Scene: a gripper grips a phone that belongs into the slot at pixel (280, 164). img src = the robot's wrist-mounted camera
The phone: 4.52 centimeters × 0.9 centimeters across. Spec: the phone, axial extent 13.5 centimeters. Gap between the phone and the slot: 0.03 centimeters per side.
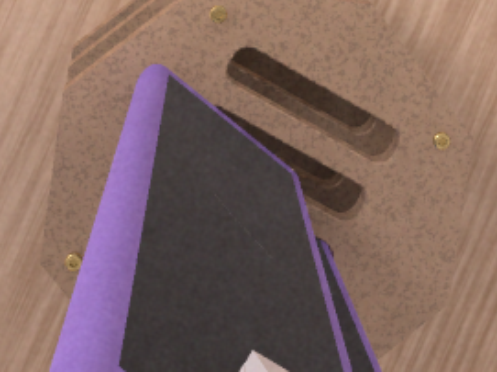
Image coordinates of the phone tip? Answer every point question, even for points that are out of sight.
[217, 132]
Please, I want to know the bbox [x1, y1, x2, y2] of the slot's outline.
[187, 100, 371, 227]
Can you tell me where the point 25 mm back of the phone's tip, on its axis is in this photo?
[218, 168]
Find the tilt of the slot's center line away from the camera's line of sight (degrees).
23.3
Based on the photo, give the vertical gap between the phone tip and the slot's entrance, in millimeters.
2
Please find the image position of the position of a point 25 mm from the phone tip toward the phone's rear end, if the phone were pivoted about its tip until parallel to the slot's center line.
[228, 175]
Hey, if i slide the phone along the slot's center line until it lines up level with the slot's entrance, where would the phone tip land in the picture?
[216, 129]
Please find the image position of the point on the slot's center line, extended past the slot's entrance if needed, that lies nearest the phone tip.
[281, 168]
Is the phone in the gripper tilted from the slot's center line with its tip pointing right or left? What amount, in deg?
3.2° right
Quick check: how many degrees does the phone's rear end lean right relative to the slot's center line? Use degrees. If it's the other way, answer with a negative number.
-3.2
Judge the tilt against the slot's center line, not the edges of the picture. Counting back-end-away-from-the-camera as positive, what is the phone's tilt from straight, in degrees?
-5.0 degrees
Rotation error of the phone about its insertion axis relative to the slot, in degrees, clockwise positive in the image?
+8.6
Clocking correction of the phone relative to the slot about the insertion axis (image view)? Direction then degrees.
CCW 8.6 deg
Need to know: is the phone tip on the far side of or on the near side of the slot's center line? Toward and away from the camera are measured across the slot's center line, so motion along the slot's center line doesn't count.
Near side
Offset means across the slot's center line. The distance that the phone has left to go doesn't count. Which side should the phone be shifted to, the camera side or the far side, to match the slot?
The far side, 13 mm.
